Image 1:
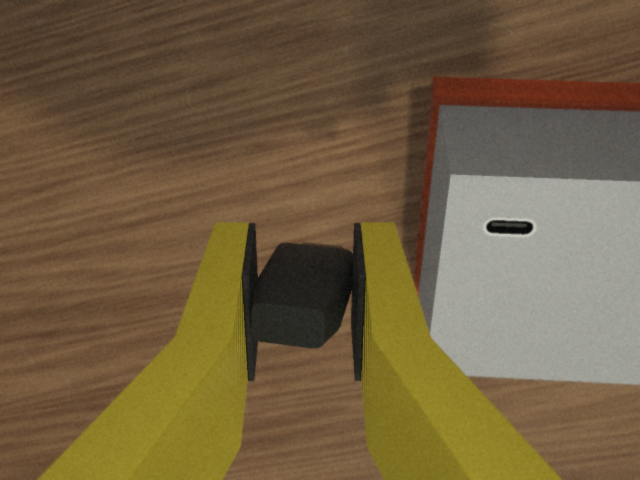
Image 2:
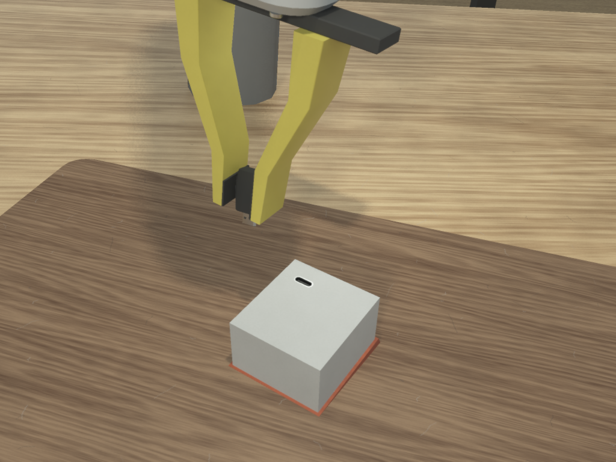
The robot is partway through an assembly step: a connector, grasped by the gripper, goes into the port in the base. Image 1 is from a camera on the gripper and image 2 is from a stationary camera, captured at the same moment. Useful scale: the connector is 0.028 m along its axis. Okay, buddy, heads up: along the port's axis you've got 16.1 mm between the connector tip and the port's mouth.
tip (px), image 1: (322, 250)
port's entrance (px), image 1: (509, 227)
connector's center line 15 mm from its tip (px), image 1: (305, 286)
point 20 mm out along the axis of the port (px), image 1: (526, 294)
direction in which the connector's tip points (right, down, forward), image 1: [0.18, -0.36, 0.91]
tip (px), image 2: (249, 224)
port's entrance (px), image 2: (303, 281)
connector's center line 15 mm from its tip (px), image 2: (250, 195)
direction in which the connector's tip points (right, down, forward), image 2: [-0.05, 0.92, 0.39]
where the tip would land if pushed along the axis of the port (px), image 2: (250, 249)
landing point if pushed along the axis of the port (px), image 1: (327, 199)
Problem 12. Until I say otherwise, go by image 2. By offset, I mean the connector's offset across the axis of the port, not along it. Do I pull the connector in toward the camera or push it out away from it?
Pull it in toward the camera, 24.4 mm.
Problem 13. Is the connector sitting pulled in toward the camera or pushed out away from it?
Pushed out away from the camera, 24.4 mm.
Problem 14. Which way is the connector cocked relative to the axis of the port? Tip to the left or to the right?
left
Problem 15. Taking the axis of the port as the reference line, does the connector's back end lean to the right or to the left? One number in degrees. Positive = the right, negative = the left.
+2
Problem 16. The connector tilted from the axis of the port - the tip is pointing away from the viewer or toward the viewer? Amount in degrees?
16 degrees toward
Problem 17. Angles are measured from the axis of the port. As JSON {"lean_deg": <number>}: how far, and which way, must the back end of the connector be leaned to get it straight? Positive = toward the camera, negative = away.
{"lean_deg": 16}
